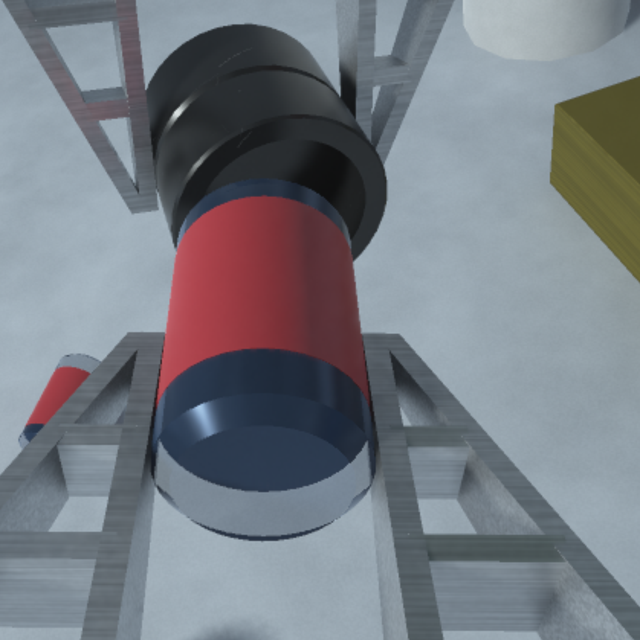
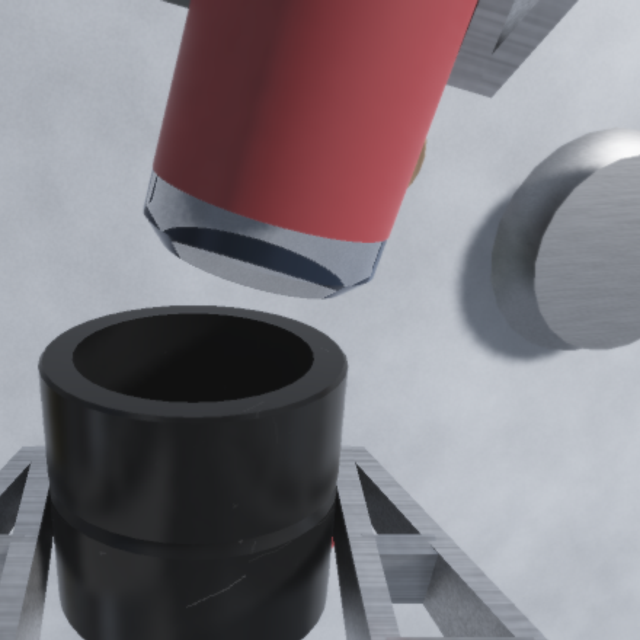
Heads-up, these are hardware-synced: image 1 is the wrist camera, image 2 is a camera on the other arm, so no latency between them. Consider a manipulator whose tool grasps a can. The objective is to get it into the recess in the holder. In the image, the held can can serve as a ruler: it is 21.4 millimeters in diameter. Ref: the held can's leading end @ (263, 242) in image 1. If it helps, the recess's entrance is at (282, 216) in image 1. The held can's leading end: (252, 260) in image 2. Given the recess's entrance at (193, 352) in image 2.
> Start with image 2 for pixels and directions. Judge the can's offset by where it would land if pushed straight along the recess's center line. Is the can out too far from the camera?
No
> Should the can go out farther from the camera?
Yes
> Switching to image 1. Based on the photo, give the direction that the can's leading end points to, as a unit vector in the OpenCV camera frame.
[0.01, -0.67, 0.74]
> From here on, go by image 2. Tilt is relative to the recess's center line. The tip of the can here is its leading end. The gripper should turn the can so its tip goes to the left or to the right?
So the tip goes to the right.
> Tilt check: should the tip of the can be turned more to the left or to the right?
right
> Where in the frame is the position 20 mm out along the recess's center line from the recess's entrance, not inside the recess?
(193, 145)
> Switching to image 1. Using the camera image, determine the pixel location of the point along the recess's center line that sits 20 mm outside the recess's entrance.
(325, 309)
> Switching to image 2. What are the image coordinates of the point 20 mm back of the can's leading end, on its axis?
(324, 22)
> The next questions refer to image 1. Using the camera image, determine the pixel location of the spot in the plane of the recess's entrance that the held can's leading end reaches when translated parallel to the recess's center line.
(244, 195)
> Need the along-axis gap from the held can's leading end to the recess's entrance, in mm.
11 mm
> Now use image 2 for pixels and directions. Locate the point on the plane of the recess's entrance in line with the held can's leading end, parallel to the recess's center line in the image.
(249, 369)
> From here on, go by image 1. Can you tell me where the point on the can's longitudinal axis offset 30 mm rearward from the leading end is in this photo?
(263, 421)
